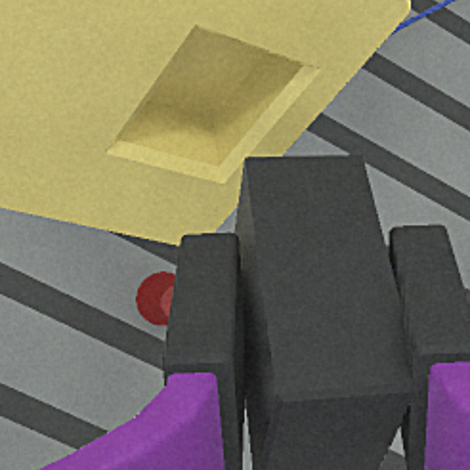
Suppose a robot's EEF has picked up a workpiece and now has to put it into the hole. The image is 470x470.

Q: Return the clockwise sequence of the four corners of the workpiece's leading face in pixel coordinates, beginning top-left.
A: [249, 156], [355, 154], [329, 250], [234, 254]
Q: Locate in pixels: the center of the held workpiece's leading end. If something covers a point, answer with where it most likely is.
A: [292, 207]
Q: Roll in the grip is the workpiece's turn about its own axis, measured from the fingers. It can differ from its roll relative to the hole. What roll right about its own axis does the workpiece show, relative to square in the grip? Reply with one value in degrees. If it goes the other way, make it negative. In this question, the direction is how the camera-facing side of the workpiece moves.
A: 9
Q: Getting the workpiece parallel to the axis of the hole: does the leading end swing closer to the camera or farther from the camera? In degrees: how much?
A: Closer, 1°
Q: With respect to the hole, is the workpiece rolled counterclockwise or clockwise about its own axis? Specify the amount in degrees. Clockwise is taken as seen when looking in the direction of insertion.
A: Counterclockwise, 25°
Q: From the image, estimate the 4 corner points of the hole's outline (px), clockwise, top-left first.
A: [200, 36], [305, 73], [219, 175], [120, 148]
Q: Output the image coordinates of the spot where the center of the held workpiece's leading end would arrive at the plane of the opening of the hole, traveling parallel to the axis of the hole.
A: [279, 141]
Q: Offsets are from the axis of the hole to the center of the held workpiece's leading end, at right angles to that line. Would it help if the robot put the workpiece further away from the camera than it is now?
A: No
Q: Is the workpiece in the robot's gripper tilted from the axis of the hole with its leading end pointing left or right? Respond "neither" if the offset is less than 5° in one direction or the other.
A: neither
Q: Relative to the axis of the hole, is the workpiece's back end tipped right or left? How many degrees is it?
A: Left, 1°
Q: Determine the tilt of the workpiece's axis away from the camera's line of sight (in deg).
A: 53°
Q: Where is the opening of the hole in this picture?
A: [210, 111]
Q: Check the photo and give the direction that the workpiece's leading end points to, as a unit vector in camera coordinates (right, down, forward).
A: [-0.15, -0.70, 0.70]
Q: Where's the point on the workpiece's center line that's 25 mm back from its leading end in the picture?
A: [331, 433]
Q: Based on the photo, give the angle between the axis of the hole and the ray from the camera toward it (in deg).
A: 48°
